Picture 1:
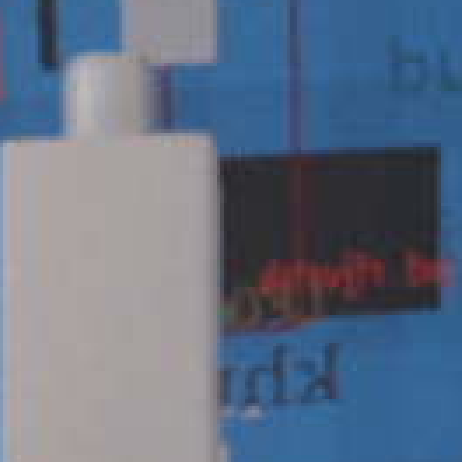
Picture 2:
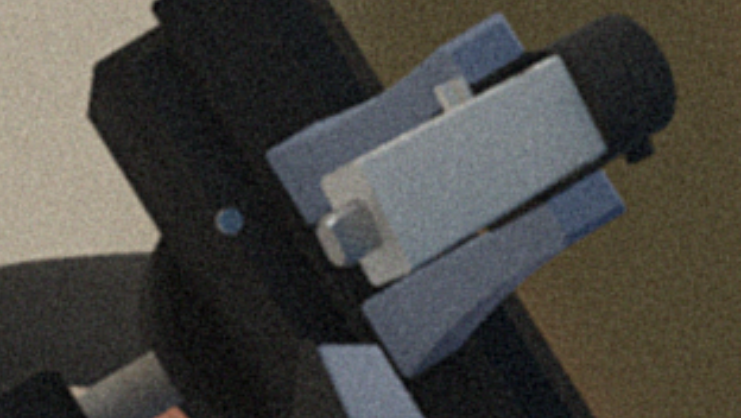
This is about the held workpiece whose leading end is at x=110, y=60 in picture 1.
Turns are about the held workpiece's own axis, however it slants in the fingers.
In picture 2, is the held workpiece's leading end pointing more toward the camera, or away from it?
Toward
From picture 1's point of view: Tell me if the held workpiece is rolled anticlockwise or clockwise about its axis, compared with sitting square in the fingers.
Anticlockwise
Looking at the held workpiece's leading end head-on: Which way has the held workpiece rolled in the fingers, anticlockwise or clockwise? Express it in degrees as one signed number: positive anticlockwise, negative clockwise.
-6.6
